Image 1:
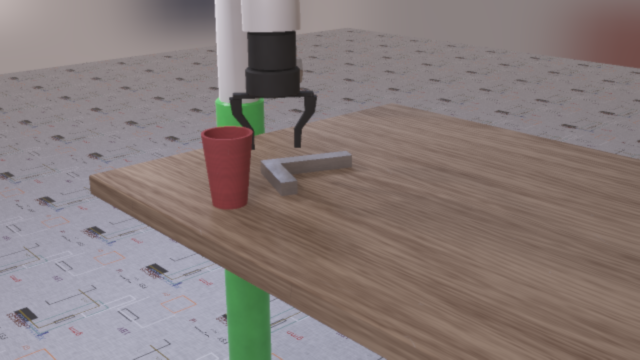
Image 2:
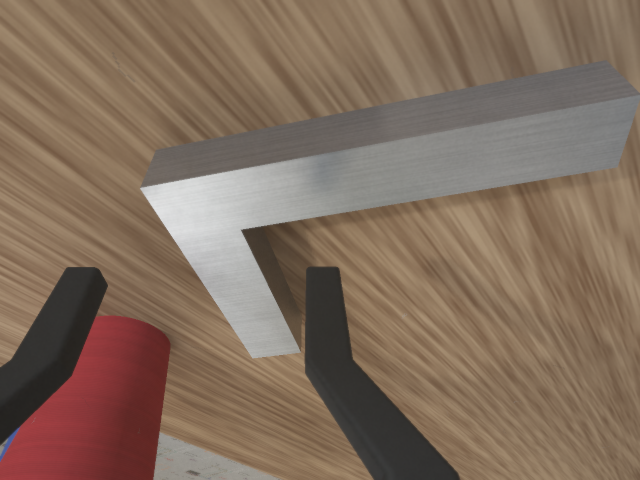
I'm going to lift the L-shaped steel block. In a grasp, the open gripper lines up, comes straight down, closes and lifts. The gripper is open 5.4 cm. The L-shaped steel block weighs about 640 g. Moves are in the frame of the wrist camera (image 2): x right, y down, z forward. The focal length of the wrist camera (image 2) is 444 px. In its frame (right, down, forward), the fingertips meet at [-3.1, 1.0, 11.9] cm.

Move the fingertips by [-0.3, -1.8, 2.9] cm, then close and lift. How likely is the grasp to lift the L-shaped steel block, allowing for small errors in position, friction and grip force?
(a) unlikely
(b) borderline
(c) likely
b

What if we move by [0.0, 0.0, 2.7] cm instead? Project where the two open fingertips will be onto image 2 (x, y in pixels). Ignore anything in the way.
[143, 270] and [308, 270]

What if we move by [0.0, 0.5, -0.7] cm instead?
[89, 300] and [305, 299]
